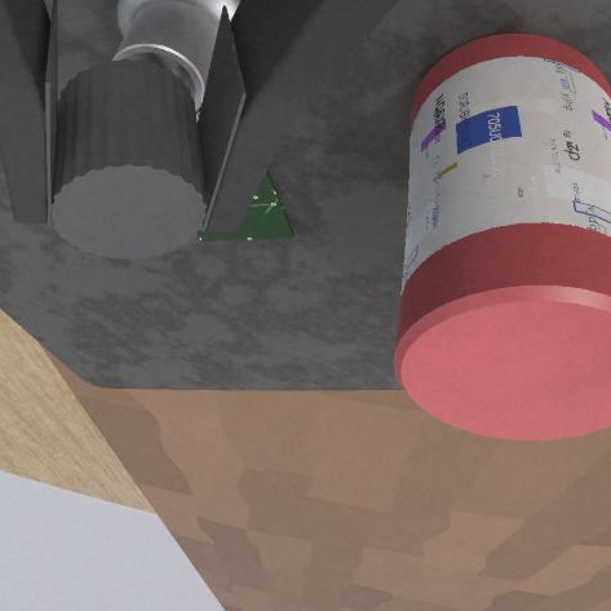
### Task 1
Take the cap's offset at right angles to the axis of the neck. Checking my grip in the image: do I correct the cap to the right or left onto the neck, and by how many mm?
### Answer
Right, 3.5 mm
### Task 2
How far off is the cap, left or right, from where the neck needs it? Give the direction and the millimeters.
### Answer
3.5 mm left
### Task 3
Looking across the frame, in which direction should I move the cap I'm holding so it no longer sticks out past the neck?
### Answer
To the right.
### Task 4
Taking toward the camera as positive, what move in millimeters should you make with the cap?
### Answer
-0.6 mm
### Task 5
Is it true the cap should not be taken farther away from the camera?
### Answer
No
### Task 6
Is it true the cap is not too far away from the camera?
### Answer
Yes
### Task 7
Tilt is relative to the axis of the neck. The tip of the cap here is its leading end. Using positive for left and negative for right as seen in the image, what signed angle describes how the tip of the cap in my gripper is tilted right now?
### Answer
18°
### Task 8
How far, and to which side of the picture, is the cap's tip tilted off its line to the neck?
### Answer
18° to the left
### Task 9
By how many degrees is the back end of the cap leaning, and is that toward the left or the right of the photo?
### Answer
18°, toward the right.
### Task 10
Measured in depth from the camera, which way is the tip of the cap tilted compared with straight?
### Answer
Away from the camera
